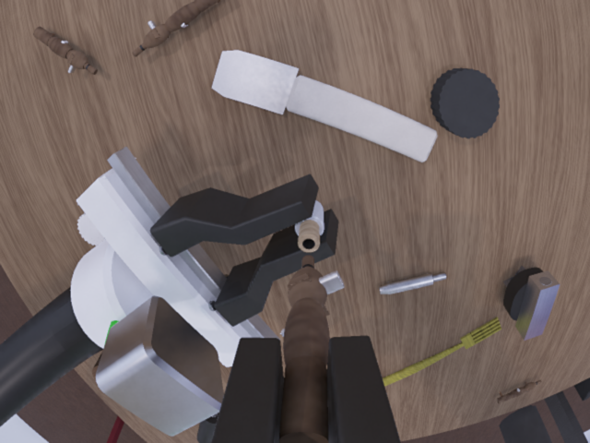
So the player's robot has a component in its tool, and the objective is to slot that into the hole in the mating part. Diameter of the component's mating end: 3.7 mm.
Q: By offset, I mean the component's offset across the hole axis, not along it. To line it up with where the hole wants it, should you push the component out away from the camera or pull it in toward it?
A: Pull in

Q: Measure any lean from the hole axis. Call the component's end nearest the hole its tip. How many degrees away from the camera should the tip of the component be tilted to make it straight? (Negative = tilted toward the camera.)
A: -7°

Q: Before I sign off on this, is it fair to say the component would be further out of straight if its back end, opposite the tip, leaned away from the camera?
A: No

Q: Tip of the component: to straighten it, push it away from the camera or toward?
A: Toward
